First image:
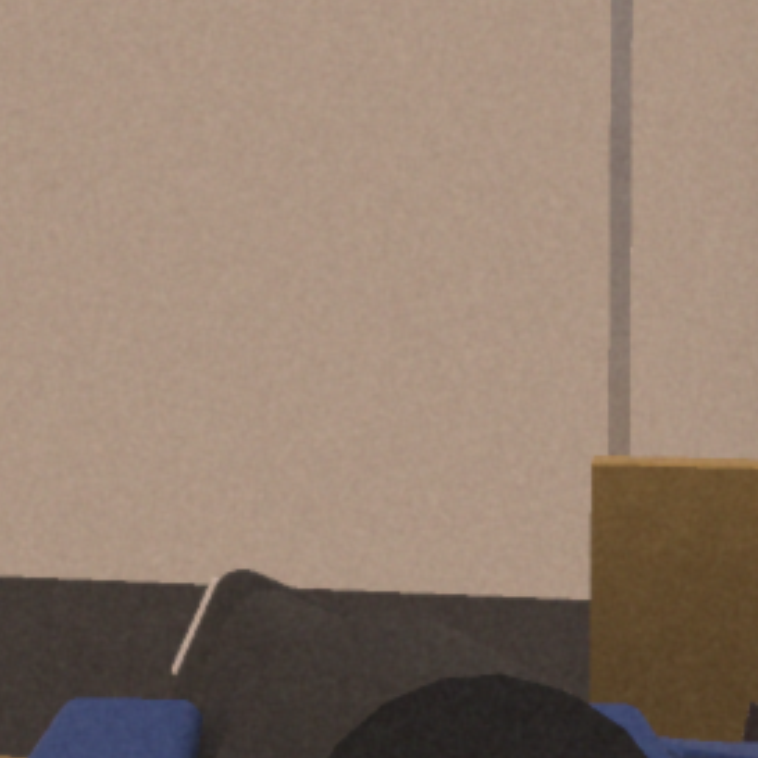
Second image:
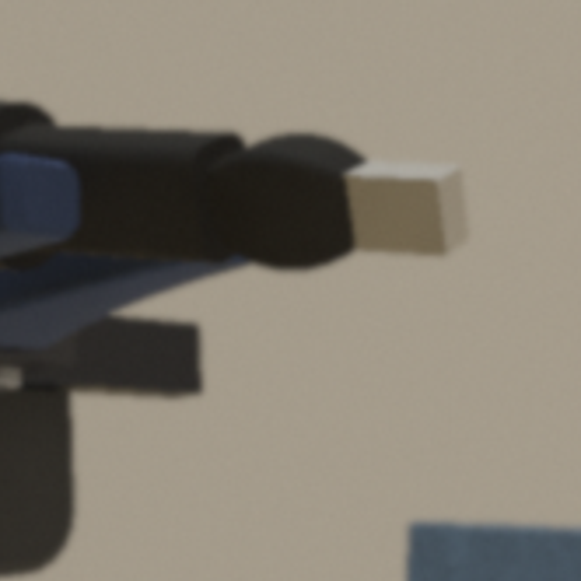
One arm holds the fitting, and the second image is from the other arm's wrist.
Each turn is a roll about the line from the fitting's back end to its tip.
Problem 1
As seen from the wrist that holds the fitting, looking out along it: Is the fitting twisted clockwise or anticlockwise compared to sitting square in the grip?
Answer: Clockwise
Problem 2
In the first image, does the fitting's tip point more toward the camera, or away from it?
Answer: Away
